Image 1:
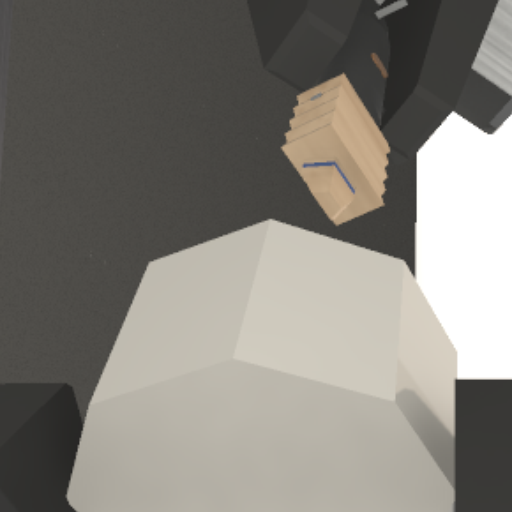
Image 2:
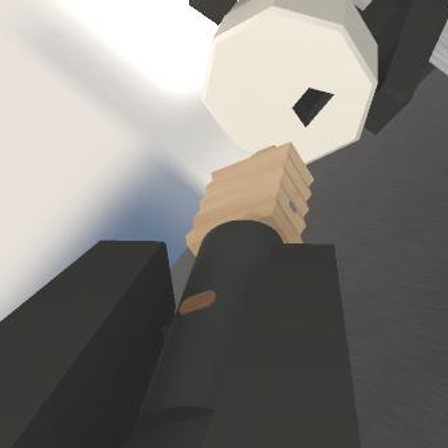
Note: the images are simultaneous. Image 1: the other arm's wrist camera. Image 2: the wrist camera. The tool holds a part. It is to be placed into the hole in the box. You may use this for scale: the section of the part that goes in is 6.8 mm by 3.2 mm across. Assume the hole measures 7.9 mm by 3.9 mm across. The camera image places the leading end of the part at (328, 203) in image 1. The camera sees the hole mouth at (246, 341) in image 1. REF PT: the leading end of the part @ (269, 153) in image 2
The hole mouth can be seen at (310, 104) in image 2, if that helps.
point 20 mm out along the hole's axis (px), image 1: (280, 208)
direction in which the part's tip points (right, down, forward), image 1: [0.02, 0.57, -0.82]
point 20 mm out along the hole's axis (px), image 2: (297, 173)
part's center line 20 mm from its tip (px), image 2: (240, 255)
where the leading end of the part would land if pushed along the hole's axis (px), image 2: (286, 85)
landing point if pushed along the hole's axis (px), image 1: (303, 337)

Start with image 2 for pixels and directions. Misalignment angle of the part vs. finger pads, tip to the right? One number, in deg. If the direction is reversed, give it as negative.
1

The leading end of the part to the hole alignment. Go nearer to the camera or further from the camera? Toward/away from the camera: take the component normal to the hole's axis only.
further

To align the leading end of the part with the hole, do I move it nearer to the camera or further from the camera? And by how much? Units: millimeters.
2.5 mm further

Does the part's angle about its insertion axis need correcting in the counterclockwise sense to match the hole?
Yes.

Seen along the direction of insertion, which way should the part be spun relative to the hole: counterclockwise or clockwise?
It should be spun counterclockwise.

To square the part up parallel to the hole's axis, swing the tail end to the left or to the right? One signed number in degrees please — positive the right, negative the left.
1

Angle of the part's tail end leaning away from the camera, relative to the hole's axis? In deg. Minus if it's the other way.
2

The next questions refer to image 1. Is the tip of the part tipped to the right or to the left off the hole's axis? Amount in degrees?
1° left
